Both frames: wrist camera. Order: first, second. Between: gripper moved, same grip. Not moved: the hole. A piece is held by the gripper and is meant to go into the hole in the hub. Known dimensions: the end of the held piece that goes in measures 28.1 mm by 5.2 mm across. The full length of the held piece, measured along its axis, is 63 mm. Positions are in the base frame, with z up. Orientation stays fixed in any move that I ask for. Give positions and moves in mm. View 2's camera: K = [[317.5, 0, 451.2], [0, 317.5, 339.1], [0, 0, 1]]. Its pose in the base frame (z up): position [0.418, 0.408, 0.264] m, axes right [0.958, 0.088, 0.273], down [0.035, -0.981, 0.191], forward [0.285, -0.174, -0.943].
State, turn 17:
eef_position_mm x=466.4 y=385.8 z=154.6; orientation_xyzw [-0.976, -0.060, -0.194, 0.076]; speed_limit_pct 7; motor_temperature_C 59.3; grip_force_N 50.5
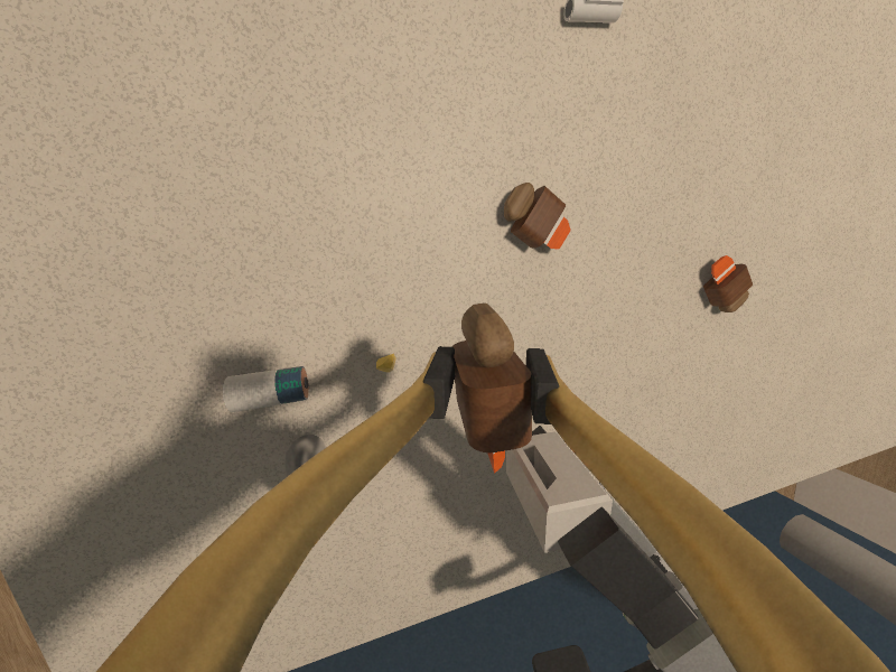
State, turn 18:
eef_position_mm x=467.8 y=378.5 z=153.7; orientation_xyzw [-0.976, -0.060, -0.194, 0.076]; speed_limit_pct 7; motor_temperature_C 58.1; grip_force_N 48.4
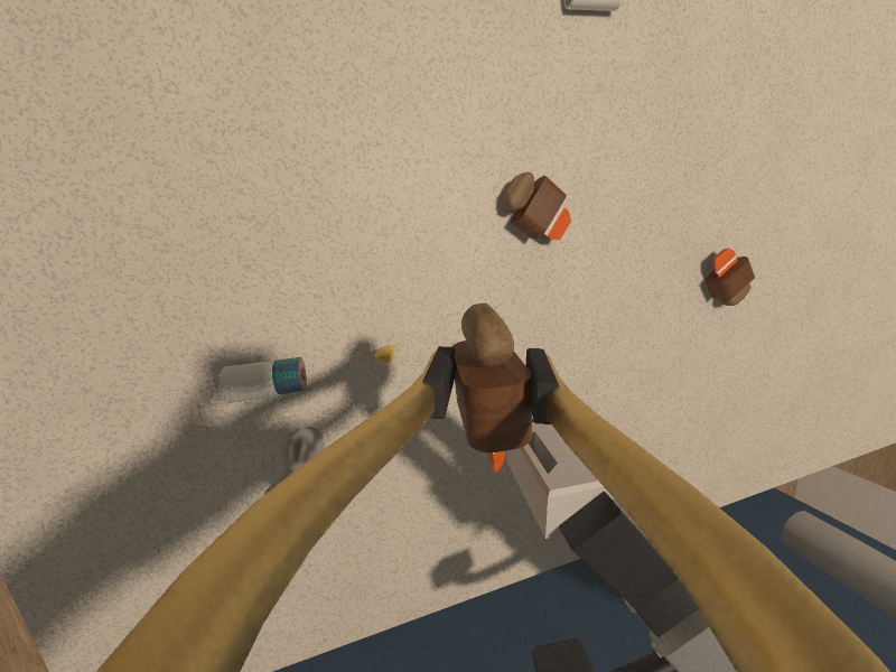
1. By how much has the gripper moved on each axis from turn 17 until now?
x=1.4 y=-7.3 z=-0.9

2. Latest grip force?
48.4 N
